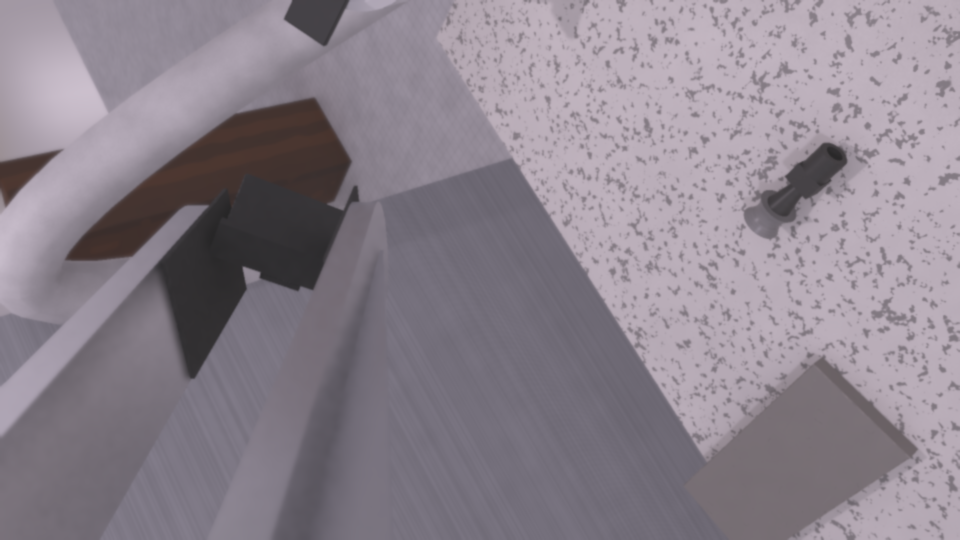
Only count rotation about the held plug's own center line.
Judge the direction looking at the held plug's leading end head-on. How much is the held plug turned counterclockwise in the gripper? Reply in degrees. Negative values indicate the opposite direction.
+28
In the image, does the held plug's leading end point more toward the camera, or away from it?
away
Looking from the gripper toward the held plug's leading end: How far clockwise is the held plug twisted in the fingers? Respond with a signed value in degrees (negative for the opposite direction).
+28
